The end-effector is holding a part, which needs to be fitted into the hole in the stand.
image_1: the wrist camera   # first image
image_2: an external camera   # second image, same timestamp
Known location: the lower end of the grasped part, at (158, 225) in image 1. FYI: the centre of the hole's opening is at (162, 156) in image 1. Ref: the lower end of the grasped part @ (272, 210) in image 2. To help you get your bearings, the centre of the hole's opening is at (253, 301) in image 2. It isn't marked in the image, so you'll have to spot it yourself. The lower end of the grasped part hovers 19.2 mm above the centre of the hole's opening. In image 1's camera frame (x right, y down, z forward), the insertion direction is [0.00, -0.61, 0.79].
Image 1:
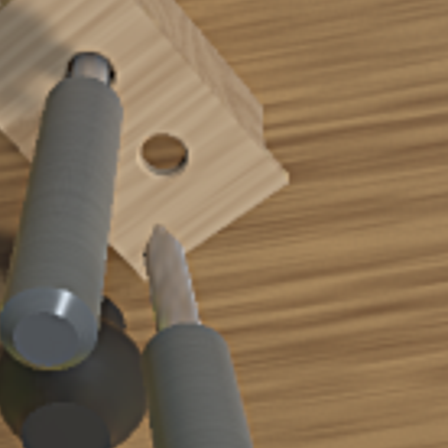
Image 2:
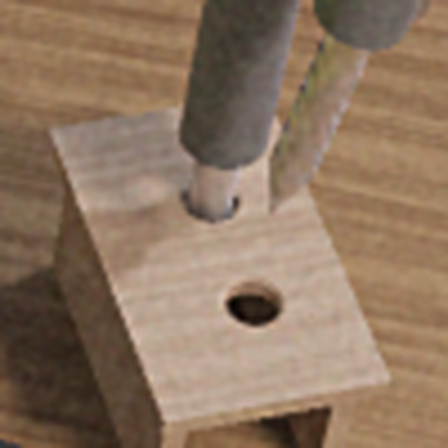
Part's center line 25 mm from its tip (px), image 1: (175, 313)
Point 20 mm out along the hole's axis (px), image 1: (158, 221)
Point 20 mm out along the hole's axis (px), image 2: (276, 199)
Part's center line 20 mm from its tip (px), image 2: (319, 105)
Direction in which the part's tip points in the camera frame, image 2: [-0.13, 0.56, 0.81]
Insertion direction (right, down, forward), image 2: [0.00, 0.59, 0.81]
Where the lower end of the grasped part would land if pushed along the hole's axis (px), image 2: (249, 308)
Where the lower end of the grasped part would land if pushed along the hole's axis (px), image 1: (162, 163)
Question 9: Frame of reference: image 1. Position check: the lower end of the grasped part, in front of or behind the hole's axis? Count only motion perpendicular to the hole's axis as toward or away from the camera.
Behind
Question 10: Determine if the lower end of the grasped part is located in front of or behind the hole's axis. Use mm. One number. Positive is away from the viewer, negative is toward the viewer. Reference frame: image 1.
1.2
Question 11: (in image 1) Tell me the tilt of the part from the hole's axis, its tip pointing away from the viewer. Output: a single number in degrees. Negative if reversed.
3
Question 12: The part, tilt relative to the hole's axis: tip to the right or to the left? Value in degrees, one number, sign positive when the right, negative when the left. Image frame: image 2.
-8
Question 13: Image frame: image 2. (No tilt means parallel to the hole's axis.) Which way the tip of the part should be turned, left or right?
It should be turned to the right.
